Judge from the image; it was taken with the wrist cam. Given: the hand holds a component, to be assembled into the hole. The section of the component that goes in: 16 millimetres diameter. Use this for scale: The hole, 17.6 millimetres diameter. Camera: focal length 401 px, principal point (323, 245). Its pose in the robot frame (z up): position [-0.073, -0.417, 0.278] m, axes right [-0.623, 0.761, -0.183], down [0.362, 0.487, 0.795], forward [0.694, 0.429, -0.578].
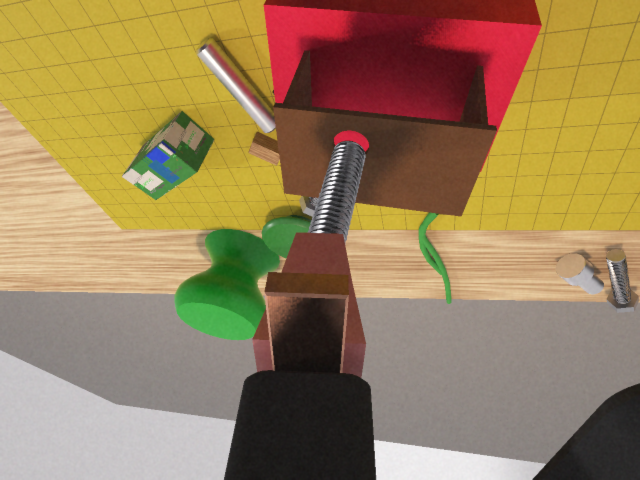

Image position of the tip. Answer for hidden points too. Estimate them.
(349, 153)

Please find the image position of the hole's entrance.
(350, 145)

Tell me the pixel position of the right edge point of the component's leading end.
(364, 156)

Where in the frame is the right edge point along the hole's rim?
(368, 149)

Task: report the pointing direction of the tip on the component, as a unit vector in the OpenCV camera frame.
[0.21, -0.78, 0.58]

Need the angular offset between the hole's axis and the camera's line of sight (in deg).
40.2

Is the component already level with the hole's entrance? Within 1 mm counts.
No

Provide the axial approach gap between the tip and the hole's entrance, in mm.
3.7

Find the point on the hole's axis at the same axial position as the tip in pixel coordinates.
(349, 150)

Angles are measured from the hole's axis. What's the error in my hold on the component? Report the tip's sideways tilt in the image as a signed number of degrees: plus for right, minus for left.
1.8°

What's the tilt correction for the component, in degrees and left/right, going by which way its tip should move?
1.8° left

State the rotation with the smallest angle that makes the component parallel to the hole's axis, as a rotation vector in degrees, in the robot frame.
[-2, -1, 0]

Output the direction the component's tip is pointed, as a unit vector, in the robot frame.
[-0.01, 0.03, -1.00]

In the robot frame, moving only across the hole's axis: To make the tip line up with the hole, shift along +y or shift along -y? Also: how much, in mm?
0.9 mm -y

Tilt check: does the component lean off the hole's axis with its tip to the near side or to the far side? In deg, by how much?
0.3 degrees to the far side

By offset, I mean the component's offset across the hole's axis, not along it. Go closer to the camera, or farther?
Closer.

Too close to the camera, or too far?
Too far.
